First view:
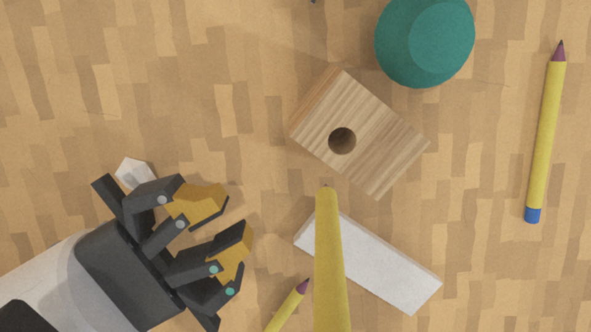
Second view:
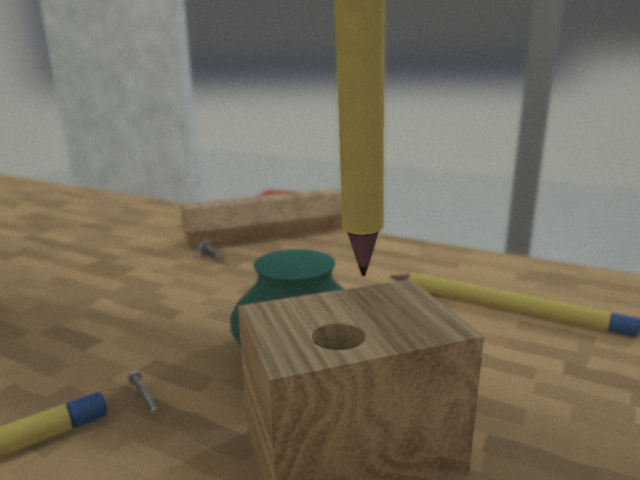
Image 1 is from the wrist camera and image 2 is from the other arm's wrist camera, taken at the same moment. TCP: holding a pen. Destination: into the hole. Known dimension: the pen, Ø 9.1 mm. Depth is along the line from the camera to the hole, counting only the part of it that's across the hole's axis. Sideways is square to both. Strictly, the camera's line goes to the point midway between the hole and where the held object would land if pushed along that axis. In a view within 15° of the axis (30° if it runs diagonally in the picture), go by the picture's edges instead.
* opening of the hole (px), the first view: (342, 141)
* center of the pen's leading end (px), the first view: (325, 184)
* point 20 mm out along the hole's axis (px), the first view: (348, 153)
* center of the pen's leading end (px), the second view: (363, 275)
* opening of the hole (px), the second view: (338, 335)
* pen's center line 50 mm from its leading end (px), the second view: (360, 41)
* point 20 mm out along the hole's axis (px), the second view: (338, 268)
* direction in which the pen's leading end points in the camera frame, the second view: [0.05, 0.91, 0.42]
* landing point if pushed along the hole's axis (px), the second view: (361, 368)
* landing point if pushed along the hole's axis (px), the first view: (320, 166)
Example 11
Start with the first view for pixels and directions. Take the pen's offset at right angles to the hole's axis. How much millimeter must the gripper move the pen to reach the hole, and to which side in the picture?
15.2 mm to the right
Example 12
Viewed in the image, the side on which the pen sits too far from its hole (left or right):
Left
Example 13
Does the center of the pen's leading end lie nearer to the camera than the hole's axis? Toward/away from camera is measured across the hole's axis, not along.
no
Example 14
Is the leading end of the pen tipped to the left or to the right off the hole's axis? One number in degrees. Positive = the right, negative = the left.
+5
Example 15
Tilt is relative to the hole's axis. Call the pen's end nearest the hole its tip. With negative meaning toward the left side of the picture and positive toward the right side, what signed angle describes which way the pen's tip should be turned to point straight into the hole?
-5°
